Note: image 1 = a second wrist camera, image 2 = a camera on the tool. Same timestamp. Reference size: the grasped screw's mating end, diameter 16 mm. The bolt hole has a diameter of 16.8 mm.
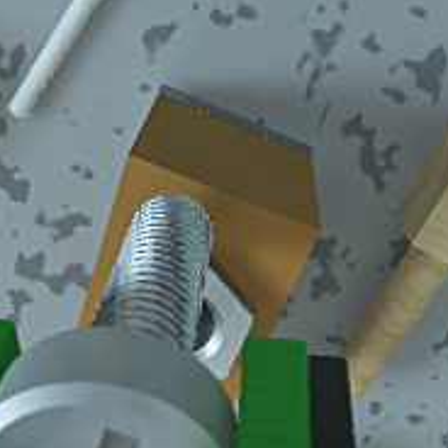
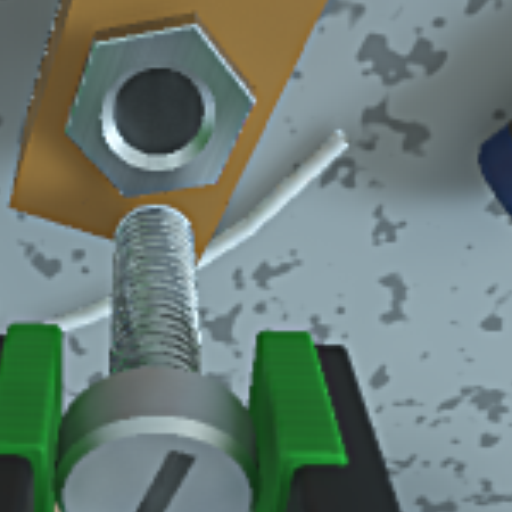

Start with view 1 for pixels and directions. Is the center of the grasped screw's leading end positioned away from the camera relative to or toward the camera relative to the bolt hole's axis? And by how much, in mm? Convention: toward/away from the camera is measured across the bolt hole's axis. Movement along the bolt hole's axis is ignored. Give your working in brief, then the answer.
View 1: tip at (173, 229), bolt hole at (176, 327)
View 2: tip at (154, 237), bolt hole at (158, 118)
Let g be the gap along the axis, d the offset away from view 1's camera, and s the offset to the right in view 1
s ≈ -5.3 mm
In view 1 it looks -18.7 mm out along the axis: 0.56 g + 0.83 d + 0.03 s = -18.7
In view 2 it looks 22.5 mm out along the axis: 0.43 g - 0.87 d - 0.25 s = 22.5
Solving: g = 1.7 mm, d = -23.5 mm
Final answer: Toward, 23.5 mm

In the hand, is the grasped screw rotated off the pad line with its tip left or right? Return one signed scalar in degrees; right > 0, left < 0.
0

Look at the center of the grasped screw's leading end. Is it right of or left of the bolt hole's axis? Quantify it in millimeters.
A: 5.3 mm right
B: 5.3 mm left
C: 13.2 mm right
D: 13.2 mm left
B
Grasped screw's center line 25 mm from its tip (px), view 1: (155, 293)
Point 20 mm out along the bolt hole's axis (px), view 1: (164, 383)
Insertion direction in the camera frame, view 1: [0.03, -0.60, 0.80]
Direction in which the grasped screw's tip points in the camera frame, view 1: [0.03, -0.60, 0.80]
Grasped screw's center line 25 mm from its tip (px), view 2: (154, 312)
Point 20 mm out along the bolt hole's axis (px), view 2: (159, 171)
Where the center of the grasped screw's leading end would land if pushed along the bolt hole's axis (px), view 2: (154, 233)
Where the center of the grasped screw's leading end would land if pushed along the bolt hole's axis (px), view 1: (174, 225)
